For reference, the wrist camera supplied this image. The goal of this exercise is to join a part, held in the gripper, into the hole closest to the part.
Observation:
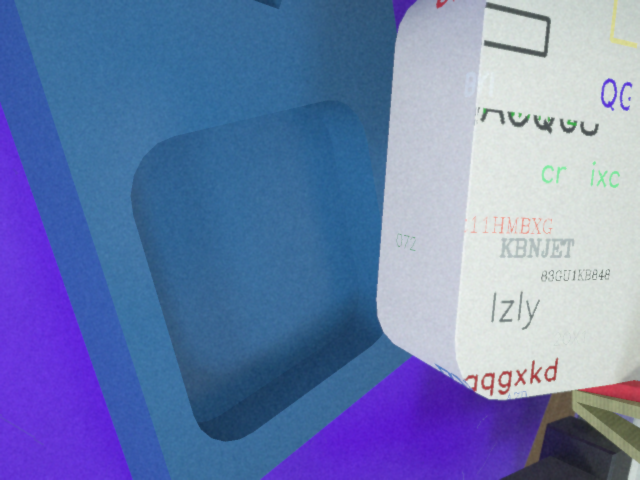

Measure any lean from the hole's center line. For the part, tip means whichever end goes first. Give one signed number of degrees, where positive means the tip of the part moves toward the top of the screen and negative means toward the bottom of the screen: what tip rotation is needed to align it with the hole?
-4

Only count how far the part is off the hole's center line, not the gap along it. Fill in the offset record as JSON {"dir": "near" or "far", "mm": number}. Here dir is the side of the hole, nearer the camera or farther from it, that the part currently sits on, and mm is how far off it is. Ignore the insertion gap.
{"dir": "far", "mm": 16}

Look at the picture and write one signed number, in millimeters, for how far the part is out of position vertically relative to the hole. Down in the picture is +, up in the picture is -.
-18 mm

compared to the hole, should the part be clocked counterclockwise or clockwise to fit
counterclockwise

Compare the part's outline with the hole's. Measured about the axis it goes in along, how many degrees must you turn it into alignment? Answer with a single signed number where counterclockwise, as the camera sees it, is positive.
+18 degrees

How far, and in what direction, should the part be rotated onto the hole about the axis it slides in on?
18 degrees counterclockwise

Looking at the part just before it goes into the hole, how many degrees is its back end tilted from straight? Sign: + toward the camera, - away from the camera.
+21°

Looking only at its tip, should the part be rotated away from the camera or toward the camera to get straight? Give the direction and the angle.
Toward the camera, 21°

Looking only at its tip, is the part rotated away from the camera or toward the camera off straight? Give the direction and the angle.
Away from the camera, 21°
